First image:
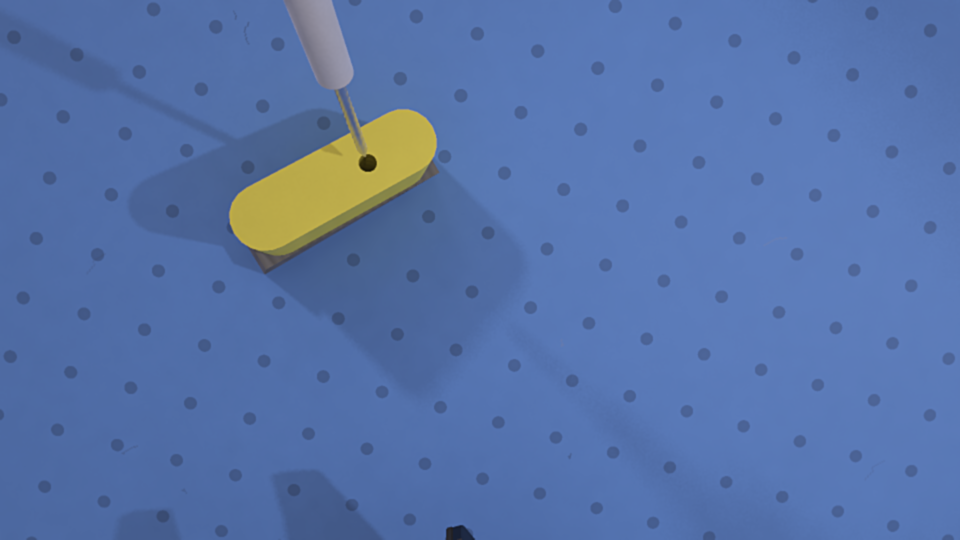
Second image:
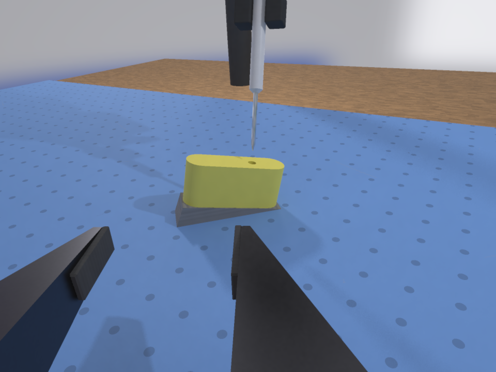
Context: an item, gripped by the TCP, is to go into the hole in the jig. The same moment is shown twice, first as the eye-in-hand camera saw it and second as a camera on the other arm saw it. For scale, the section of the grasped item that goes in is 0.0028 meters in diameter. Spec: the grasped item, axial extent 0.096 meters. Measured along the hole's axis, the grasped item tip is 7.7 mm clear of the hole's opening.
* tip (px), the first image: (364,156)
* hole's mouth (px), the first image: (367,163)
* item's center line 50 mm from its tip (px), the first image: (320,33)
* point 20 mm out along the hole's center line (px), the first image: (369,147)
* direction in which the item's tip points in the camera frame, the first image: [0.00, 0.31, 0.95]
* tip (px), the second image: (252,150)
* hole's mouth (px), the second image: (252,162)
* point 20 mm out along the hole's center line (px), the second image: (257,132)
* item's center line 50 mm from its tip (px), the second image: (256,67)
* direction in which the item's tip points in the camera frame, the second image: [-0.05, 0.99, 0.11]
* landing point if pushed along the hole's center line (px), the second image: (250,162)
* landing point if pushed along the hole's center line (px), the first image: (364,162)
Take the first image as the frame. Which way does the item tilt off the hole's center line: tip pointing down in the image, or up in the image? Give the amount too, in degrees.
down, 16 degrees
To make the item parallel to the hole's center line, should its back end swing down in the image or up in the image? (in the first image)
down
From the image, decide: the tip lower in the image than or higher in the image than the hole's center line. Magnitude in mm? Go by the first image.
higher, 0.2 mm
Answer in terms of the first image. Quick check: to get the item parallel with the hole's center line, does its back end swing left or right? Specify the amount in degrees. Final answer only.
right, 11 degrees
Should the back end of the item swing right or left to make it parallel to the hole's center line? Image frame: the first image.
right
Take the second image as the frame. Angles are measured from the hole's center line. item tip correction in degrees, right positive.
-7
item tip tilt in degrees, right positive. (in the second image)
7
